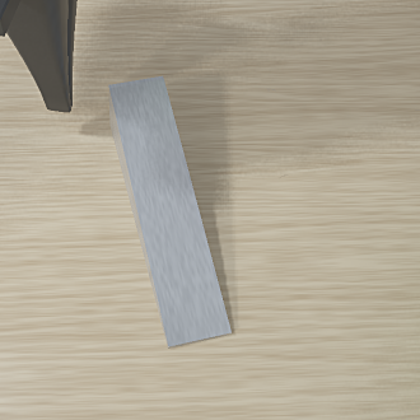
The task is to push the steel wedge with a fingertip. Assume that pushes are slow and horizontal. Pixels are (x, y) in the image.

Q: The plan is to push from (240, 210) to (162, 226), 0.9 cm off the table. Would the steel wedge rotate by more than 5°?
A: Yes.
